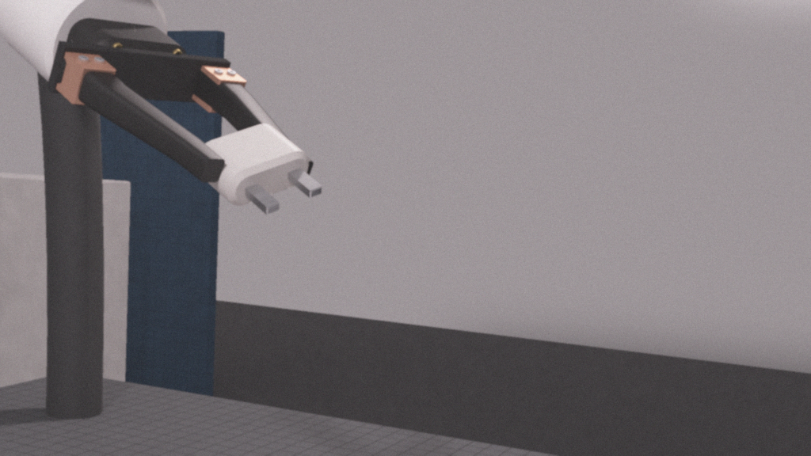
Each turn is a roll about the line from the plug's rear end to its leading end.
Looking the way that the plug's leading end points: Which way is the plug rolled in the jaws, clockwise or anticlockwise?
Clockwise
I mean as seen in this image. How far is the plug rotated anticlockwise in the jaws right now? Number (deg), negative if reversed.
21
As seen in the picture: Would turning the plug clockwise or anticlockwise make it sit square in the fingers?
Clockwise
